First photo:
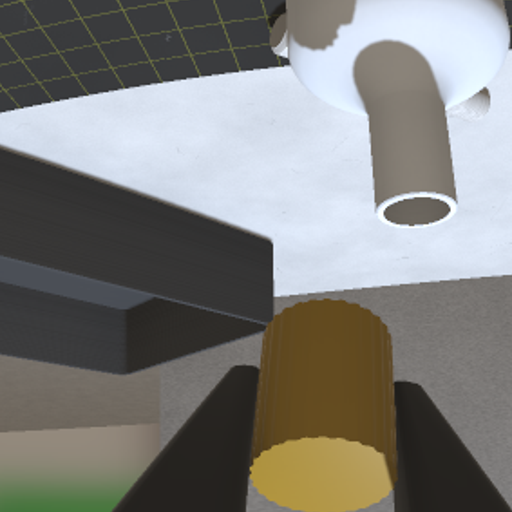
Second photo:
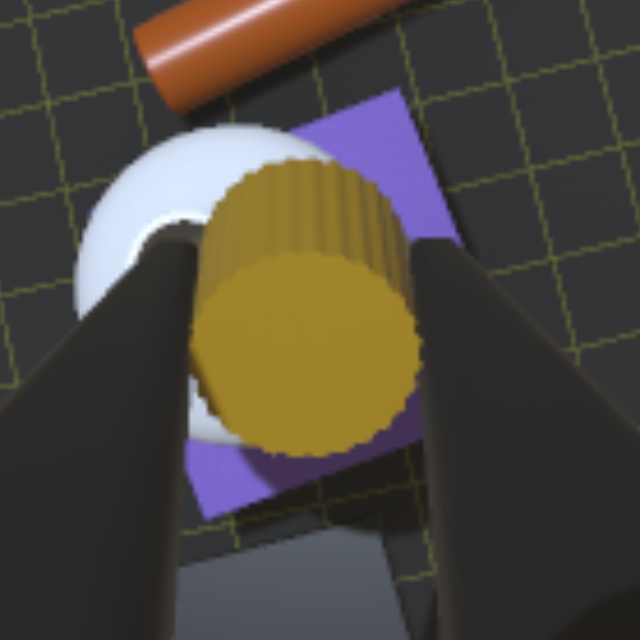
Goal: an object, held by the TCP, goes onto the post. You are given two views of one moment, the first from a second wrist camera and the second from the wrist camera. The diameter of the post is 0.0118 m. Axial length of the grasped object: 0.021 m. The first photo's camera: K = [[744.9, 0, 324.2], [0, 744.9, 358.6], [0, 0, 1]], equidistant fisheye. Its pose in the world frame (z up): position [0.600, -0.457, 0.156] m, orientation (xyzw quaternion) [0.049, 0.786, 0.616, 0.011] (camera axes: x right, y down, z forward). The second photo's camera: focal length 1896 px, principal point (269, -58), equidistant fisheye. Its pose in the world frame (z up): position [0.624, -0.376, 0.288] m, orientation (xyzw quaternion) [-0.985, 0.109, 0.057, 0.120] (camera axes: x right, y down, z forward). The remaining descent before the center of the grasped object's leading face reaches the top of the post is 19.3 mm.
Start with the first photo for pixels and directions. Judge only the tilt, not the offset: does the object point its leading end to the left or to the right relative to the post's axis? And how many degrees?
Right, 1°
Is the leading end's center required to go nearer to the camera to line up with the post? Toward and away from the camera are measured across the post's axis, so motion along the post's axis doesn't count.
No
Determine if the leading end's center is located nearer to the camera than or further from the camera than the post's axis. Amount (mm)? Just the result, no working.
Nearer, 2 mm
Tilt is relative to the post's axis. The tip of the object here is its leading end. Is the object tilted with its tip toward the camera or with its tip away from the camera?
It's tilted 27° with its tip away from the camera.
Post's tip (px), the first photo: (416, 212)
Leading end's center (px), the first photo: (327, 344)
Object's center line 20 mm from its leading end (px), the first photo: (323, 474)
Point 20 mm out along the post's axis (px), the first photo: (428, 347)
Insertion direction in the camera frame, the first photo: [-0.04, -0.97, 0.24]
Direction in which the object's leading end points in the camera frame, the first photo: [0.02, -0.76, 0.65]
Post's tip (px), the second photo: (184, 270)
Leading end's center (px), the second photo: (303, 252)
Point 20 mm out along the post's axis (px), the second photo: (141, 257)
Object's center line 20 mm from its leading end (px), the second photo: (304, 353)
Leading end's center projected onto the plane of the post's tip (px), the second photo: (328, 265)
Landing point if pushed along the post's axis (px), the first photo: (321, 211)
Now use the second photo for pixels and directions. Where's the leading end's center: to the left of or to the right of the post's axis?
Right
